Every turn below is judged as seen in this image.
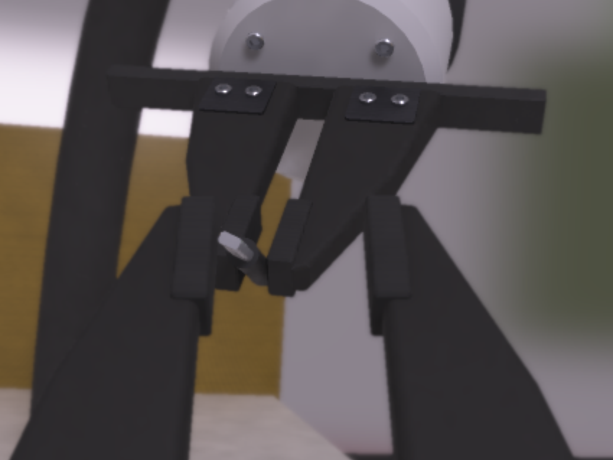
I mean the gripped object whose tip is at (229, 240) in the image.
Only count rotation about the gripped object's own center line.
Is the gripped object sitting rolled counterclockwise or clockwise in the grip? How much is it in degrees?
20 deg clockwise
